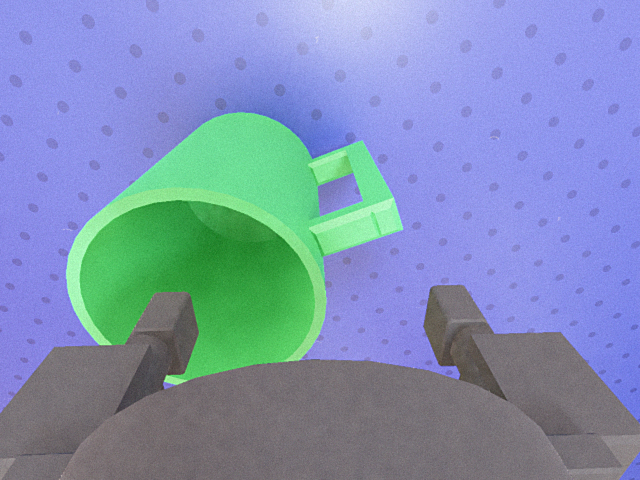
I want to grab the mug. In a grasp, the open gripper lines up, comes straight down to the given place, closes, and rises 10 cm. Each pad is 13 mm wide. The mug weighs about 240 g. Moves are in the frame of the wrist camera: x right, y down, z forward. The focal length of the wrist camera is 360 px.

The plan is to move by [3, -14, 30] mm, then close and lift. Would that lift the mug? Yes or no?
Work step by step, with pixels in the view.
Open fingertips: [233, 256] and [410, 252]
Their height above the table: 82 mm
Way in: clear.
The fingers overlap it by 23 mm from their tips.
Width at the pads: 8 mm
Once gripped, the pads press on it about 5° from head-on.
Weight: about 240 g
Center of mass: [246, 215], 31 mm horizontally from the middle of where it's gripped
The pads can hold that.
Answer: Yes

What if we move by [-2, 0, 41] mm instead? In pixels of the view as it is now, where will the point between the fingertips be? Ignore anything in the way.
[309, 290]

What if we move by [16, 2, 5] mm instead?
[367, 314]

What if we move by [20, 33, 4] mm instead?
[381, 422]

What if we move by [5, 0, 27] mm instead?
[326, 295]
